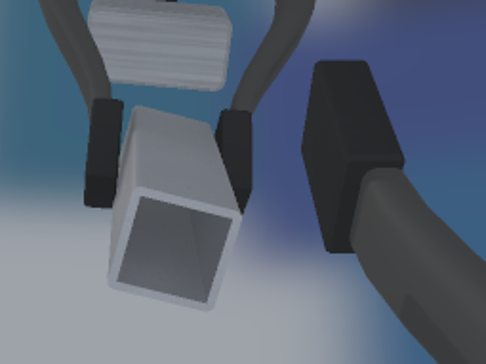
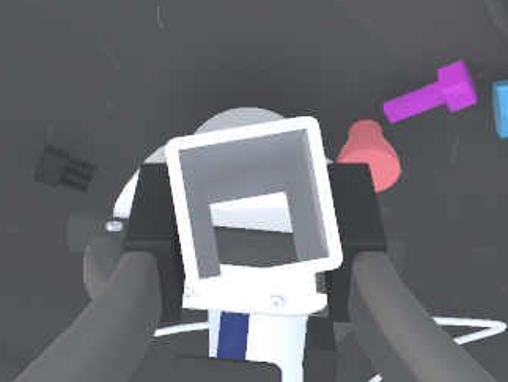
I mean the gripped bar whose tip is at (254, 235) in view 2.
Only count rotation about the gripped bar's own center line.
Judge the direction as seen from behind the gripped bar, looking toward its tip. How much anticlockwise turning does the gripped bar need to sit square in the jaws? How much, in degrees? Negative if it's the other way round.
-10
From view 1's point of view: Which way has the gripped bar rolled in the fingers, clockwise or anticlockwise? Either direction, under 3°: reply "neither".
Clockwise
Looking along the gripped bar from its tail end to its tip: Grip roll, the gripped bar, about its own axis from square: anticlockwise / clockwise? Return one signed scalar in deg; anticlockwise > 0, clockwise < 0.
+10
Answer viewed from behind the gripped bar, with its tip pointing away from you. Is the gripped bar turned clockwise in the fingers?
No
